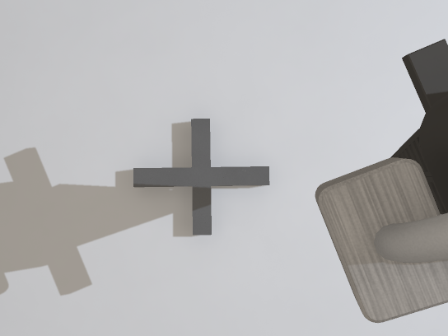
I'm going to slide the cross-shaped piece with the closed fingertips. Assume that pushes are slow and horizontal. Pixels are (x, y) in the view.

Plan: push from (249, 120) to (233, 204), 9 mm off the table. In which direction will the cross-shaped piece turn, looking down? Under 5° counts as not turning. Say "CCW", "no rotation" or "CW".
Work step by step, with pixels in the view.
In the view, it goes mostly down.
The center of mass is at (201, 176).
The push's line passes right of the center of mass.
Pushing down, right of the center of mass, turns it clockwise.
Answer: CW
